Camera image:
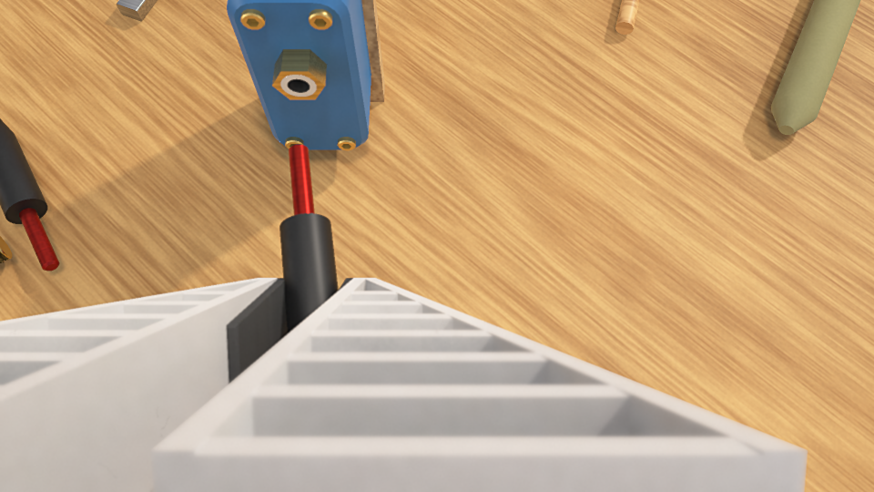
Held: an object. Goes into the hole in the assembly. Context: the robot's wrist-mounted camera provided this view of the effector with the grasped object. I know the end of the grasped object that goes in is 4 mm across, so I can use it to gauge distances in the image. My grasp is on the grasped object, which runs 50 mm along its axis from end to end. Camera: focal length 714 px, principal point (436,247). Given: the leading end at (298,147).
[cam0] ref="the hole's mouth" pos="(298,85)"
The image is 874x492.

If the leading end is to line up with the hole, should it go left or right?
left

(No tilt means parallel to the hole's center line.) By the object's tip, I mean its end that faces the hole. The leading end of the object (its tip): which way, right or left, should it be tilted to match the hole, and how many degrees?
Right, 8.7°

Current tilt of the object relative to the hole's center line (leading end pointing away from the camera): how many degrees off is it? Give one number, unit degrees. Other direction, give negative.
3.5

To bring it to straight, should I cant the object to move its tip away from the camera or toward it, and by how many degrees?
Tip toward the camera, 3.5°
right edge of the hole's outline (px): (310,87)
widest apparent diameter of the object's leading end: 14 px
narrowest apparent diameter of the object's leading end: 8 px
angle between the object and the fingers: 56.0°
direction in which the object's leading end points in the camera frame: [-0.16, -0.89, 0.43]
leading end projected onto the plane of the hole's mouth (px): (303,86)
